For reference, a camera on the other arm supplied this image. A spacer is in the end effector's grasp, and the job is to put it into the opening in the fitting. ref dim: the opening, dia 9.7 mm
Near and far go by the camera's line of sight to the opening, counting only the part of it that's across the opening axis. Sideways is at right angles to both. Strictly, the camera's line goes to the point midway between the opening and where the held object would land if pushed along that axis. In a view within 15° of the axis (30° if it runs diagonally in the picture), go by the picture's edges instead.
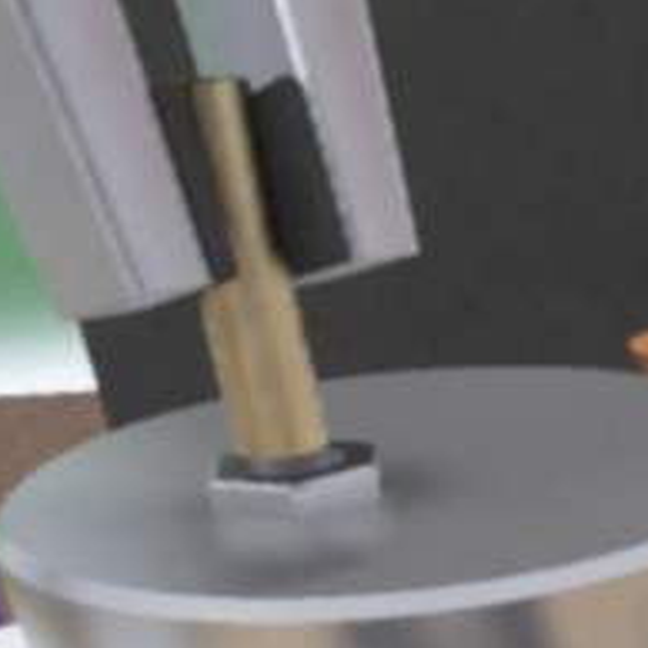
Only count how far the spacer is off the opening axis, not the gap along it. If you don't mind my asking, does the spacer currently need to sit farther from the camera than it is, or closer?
farther
